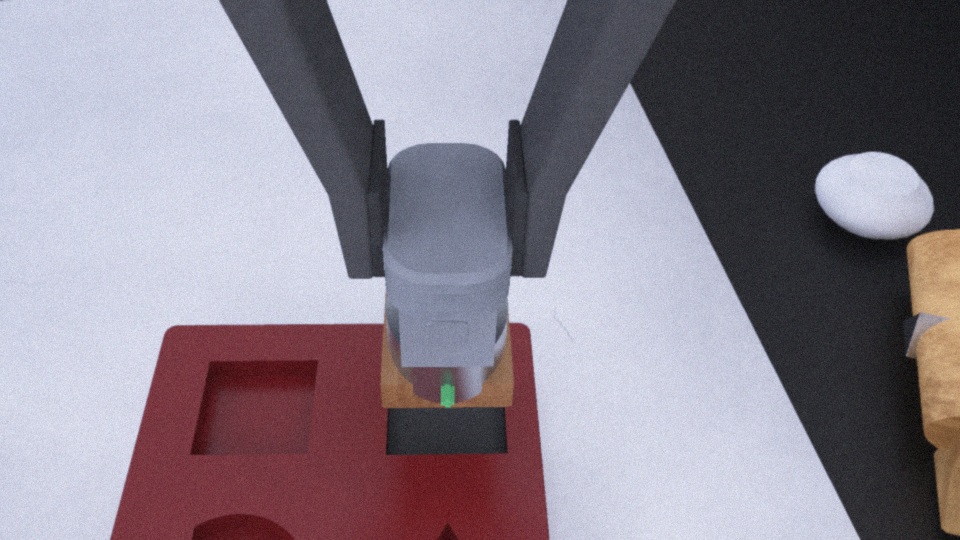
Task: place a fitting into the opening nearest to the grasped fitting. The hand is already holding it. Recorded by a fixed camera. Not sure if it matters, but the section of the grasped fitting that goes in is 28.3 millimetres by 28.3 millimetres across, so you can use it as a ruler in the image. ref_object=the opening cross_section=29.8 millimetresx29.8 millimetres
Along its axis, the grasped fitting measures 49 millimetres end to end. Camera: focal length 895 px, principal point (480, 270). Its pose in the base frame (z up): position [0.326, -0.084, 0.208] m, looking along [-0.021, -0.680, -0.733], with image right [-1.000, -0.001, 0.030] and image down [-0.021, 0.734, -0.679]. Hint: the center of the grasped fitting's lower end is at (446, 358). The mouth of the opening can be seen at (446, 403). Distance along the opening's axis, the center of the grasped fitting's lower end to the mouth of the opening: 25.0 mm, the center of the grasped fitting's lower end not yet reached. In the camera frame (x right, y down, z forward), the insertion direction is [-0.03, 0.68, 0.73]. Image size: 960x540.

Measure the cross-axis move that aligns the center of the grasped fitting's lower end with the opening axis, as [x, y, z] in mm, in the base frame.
[0.1, -4.7, 0.0]
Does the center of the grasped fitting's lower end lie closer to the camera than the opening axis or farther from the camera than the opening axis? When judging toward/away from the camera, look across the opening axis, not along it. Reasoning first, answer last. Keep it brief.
Tip at (446, 358), opening at (446, 403)
Gap along the axis ≈ 25.0 mm
Pushed straight in, it lands at (446, 419)
Its miss has a component of 15.6 px closer to the camera
Scale that way ≈ 3.32 px/mm
Offset = 15.6 / 3.32 = 4.7 mm
So: closer
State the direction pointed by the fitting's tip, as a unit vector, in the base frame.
[0.00, 0.00, -1.00]
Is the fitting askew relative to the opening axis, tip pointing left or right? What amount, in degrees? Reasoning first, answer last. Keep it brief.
Tip at (446, 358)
30 mm back along its center line: (447, 270)
If it were straight, that would be at (447, 270)
The difference has a component of 0.0 px right
At about 4.84 px/mm, that's 0.0 / 4.84 = 0.0 mm
Its rear end leans asin(0.0 / 30) = 0° that way
So: 0 deg
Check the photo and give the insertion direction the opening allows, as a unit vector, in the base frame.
[0.00, 0.00, -1.00]
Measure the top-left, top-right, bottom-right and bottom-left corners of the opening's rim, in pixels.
(389, 357), (501, 356), (507, 453), (385, 455)
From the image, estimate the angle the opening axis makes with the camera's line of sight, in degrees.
34
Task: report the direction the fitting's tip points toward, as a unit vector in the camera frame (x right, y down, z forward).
[-0.03, 0.68, 0.73]
